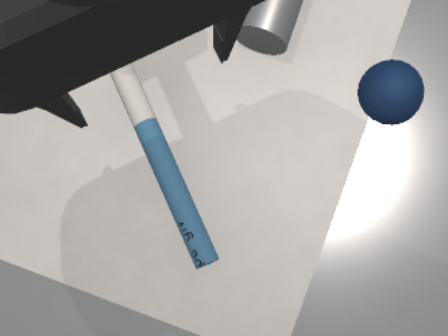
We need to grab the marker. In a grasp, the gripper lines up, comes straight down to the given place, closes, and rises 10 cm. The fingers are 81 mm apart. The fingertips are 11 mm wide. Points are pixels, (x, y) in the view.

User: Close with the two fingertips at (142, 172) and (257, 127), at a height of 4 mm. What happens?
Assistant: It's held firmly, and lifts cleanly.
